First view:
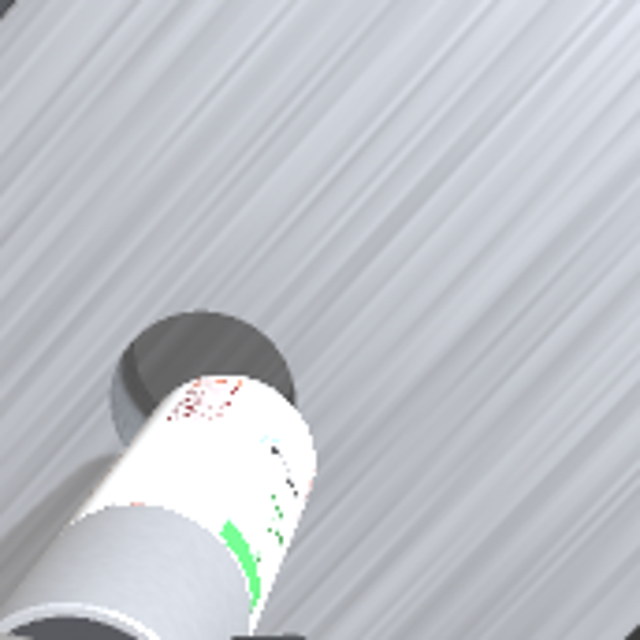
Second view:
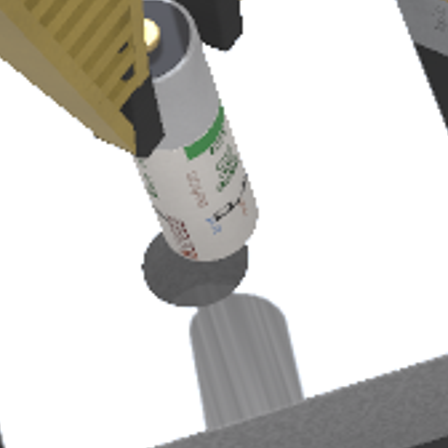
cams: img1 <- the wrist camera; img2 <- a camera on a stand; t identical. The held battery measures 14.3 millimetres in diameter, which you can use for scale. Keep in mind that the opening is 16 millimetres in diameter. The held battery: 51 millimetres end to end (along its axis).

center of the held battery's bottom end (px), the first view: (228, 458)
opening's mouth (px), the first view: (202, 401)
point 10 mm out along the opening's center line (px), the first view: (193, 435)
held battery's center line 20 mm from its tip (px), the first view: (180, 542)
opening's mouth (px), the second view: (195, 262)
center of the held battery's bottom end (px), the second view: (210, 219)
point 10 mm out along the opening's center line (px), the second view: (187, 224)
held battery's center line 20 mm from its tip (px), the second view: (185, 151)
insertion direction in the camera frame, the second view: [0.00, 0.65, 0.76]
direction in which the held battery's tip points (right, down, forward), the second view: [0.06, 0.57, 0.82]
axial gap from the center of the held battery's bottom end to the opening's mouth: 9.4 mm
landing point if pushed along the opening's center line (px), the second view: (218, 254)
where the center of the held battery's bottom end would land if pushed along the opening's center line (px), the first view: (235, 426)
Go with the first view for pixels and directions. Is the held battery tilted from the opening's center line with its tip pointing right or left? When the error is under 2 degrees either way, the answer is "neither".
right
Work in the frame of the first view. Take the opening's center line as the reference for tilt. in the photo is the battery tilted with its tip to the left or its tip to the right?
right
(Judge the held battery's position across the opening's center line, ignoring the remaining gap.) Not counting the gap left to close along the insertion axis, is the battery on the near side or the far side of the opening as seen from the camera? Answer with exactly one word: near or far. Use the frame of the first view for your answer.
far
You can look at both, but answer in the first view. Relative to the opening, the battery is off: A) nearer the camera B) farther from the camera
B
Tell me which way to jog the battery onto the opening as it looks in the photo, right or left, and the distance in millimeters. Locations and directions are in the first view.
Left, 3.2 millimeters
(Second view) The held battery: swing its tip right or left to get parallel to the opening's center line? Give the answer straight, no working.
left
